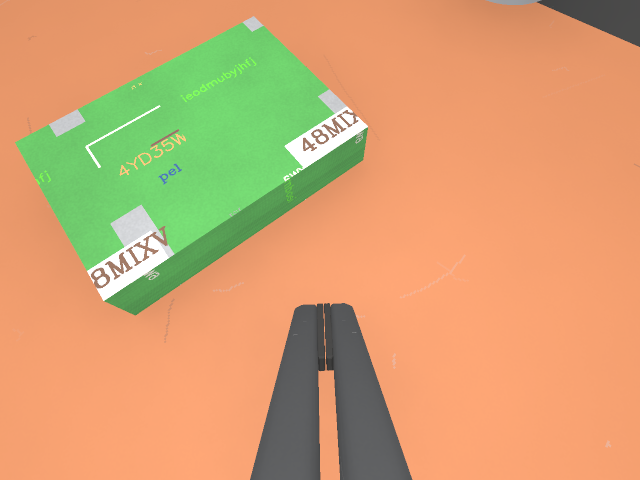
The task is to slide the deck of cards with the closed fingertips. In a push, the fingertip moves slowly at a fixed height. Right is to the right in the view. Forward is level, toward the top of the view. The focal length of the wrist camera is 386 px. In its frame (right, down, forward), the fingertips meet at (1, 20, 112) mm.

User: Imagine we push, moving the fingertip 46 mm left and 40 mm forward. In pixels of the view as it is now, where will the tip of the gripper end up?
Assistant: (185, 191)

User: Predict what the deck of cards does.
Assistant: It slides, and turns clockwise by about 20° (seen from above).
